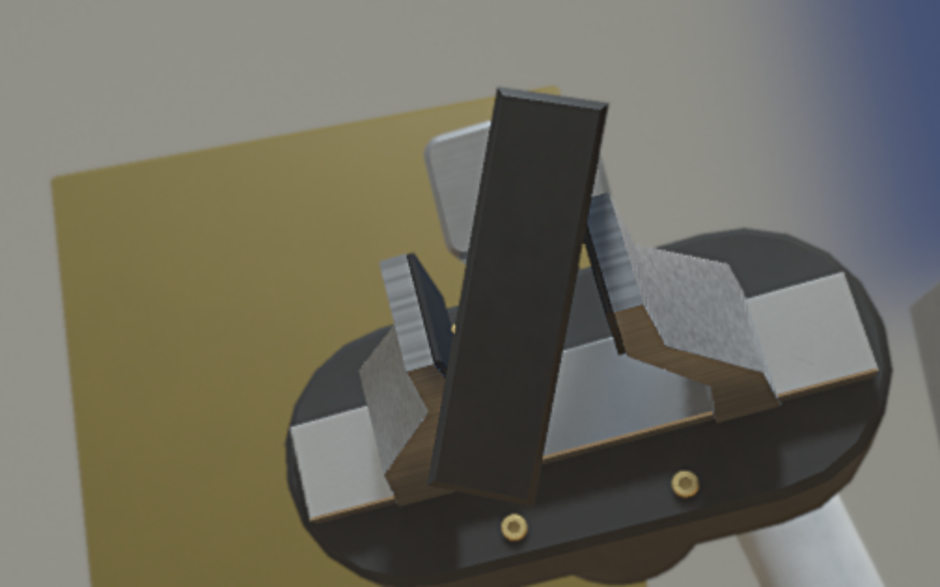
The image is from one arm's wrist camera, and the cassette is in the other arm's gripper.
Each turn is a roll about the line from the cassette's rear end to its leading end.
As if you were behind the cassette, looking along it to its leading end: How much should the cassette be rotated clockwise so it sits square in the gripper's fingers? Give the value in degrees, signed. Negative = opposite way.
27

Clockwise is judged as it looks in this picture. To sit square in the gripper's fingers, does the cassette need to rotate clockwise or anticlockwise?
Anticlockwise

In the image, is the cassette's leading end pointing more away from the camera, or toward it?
Toward
